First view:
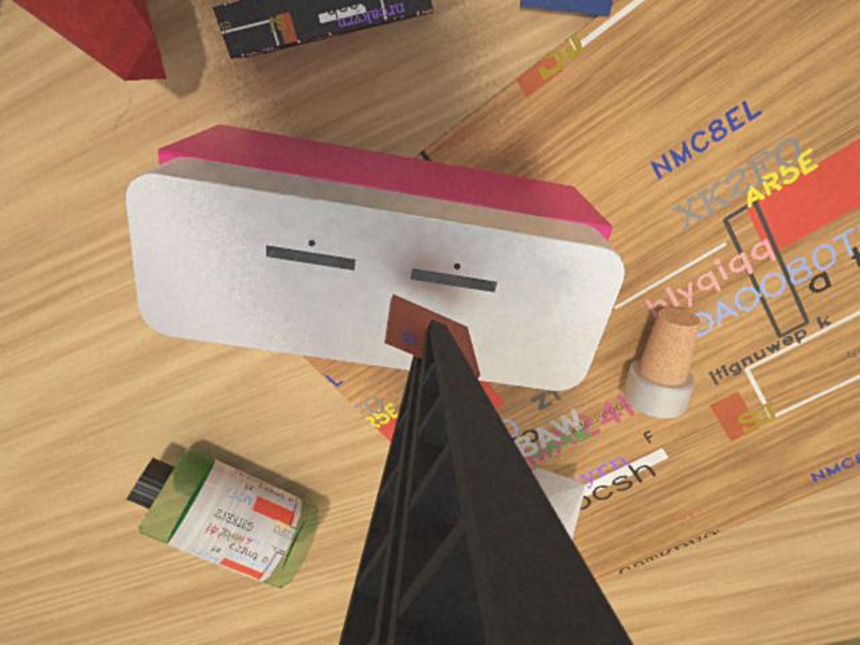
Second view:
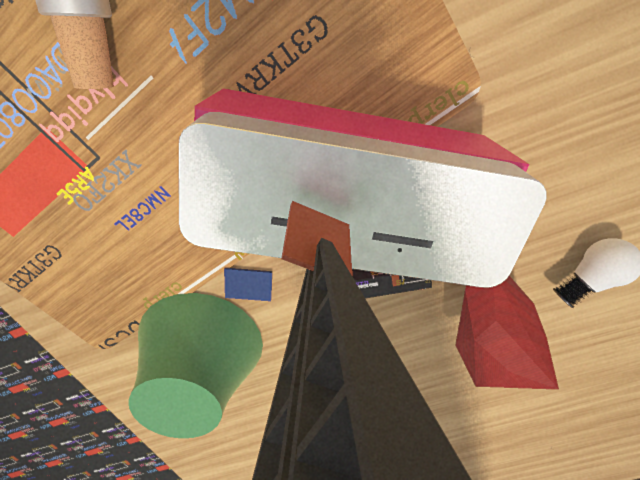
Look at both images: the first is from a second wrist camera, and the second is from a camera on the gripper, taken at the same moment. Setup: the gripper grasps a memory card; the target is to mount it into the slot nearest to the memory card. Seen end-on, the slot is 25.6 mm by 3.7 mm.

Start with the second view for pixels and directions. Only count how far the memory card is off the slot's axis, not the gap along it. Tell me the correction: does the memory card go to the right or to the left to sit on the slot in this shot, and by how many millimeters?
To the left, 7 millimeters
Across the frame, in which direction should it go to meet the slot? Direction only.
left
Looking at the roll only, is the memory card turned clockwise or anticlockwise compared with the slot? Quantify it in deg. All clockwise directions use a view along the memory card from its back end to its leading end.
clockwise, 16°
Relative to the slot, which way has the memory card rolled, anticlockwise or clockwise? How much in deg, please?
clockwise, 16°
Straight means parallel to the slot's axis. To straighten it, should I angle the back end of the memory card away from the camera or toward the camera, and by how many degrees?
Toward the camera, 8 degrees
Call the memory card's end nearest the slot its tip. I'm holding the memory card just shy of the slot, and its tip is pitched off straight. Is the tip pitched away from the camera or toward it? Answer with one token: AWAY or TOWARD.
TOWARD
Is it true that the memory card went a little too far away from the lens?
No
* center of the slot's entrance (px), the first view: (454, 280)
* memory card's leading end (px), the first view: (429, 313)
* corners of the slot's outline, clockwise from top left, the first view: (412, 268), (497, 281), (494, 292), (410, 279)
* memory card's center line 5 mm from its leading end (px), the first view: (429, 319)
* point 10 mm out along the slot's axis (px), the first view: (455, 295)
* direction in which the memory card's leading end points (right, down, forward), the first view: [-0.03, -0.35, 0.93]
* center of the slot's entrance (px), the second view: (302, 225)
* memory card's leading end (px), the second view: (320, 214)
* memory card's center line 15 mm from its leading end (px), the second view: (319, 238)
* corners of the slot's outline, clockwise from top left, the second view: (271, 216), (334, 225), (332, 233), (270, 224)
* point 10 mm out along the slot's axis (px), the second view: (301, 236)
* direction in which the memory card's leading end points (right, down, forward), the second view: [0.03, -0.61, 0.80]
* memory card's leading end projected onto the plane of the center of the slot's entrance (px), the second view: (320, 207)
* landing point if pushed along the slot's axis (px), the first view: (429, 303)
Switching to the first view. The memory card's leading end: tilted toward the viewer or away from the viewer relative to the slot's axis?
away
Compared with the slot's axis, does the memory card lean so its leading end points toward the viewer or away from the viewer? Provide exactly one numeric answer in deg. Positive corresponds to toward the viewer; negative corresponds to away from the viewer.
-8
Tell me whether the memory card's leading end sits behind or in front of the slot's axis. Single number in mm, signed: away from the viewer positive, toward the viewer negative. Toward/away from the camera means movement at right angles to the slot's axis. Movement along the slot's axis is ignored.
7
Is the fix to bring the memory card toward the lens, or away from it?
Toward the lens, 7 mm.
